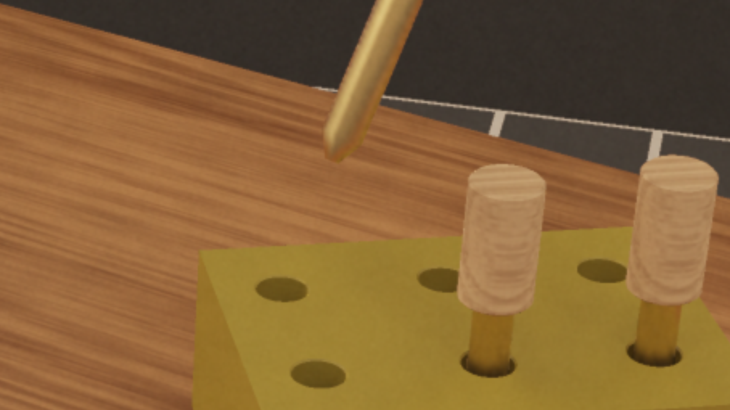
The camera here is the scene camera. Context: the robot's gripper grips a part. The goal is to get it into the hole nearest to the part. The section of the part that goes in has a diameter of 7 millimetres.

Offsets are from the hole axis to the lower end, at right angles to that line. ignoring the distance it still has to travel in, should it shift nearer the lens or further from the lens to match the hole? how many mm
nearer the lens, 9.0 mm

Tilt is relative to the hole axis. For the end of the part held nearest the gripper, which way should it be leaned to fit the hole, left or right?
left

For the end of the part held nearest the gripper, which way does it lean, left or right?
right

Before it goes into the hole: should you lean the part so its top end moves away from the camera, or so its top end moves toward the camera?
toward
